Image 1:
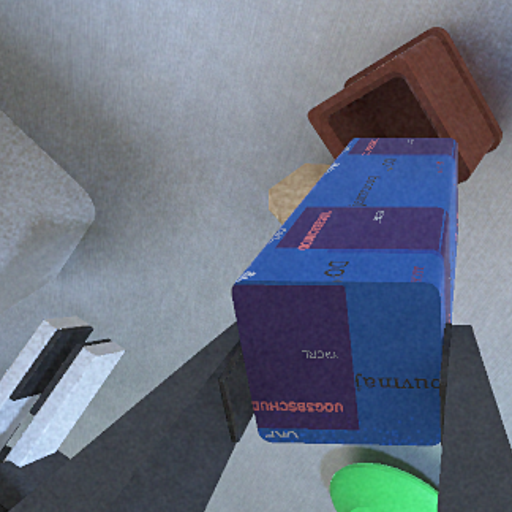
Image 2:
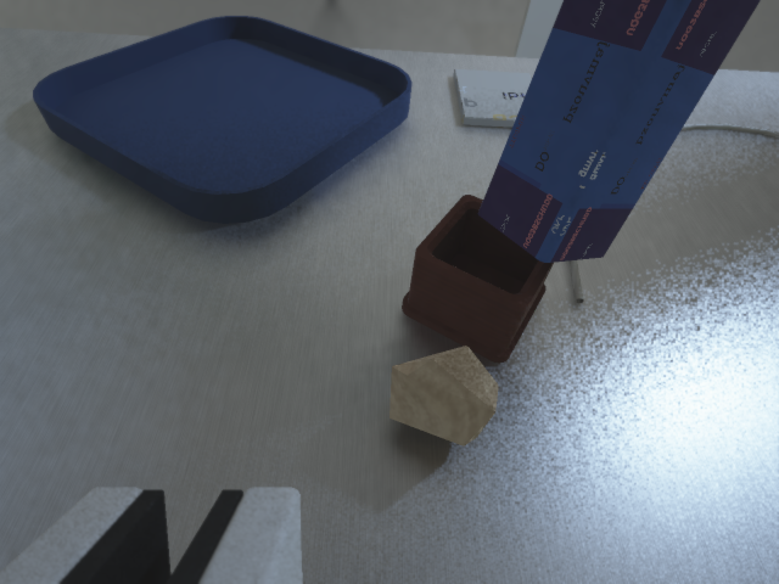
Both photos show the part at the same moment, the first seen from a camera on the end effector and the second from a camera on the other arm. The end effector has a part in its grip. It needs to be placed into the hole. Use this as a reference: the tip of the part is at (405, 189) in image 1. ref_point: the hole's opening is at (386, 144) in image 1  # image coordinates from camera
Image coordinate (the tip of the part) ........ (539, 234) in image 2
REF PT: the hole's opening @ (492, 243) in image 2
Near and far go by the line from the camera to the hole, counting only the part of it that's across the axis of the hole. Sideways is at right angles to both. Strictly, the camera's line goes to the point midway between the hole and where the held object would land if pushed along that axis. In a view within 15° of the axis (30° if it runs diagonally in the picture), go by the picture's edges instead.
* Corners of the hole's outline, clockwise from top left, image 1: (321, 120), (398, 75), (454, 170), (376, 204)
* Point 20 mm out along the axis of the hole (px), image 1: (357, 171)
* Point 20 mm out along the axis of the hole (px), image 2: (508, 198)
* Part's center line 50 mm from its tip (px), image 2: (620, 74)
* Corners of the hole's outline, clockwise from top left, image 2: (471, 202), (552, 236), (518, 292), (430, 250)
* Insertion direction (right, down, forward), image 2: [-0.05, 0.63, 0.77]
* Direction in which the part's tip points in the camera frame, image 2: [-0.24, 0.79, 0.56]
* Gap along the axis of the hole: 9.0 mm
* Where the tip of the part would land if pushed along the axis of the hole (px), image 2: (531, 253)
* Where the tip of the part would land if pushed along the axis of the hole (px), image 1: (416, 176)
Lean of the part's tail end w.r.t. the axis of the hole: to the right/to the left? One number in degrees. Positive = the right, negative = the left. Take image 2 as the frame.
+4
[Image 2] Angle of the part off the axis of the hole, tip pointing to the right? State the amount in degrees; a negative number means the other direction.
-4
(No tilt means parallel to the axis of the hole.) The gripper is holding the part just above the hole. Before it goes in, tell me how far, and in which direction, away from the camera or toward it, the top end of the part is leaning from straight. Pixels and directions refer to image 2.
19 degrees, away from the camera
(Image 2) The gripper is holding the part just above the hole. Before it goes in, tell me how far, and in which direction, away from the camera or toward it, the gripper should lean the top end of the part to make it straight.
19 degrees, toward the camera
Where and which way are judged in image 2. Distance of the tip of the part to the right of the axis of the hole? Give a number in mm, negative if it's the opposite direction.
+13.8
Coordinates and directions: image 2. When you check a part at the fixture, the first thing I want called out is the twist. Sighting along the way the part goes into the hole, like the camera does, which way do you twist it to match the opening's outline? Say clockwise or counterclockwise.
counterclockwise
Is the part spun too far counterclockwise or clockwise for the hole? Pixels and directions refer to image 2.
Clockwise
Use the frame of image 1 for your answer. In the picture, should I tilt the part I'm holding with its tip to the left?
No
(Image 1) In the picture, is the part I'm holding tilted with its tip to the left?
Yes
